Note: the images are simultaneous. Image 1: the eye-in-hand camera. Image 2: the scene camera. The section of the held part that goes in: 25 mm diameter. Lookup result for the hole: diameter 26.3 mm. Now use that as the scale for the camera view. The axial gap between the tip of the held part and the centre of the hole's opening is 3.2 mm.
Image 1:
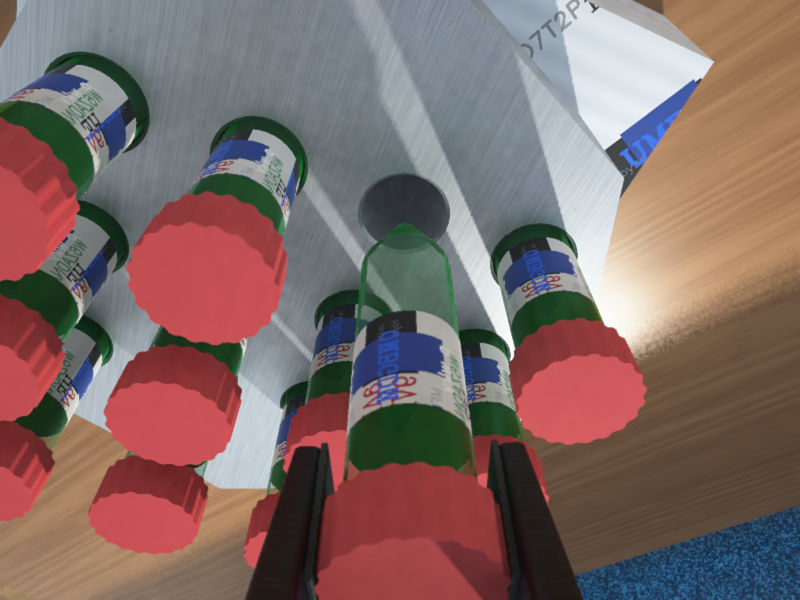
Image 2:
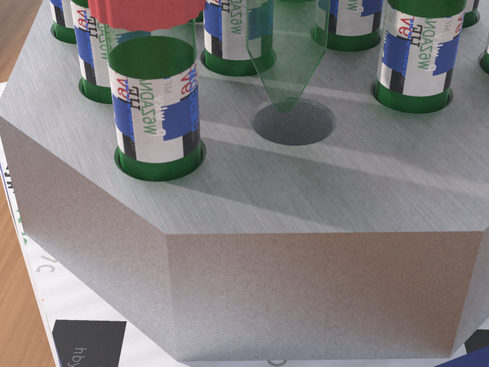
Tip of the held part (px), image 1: (405, 231)
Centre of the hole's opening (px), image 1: (404, 215)
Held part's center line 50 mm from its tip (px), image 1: (407, 336)
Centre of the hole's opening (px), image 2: (293, 120)
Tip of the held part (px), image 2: (283, 107)
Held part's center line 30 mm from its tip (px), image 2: (287, 24)
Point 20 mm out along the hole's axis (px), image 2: (295, 66)
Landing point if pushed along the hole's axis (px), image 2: (283, 115)
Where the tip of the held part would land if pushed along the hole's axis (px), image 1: (404, 226)
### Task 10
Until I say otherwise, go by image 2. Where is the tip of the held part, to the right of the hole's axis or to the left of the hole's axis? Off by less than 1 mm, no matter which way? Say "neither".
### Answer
Left
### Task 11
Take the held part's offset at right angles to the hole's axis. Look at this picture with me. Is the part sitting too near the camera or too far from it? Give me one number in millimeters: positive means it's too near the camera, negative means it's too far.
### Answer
-2.4 mm
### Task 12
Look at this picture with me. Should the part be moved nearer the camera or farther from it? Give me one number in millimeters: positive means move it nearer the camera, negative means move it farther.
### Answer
+2.4 mm
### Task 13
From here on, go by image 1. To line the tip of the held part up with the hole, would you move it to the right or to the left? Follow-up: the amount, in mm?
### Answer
Left, 0.2 mm
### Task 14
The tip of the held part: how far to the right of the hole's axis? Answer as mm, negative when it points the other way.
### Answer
0.2
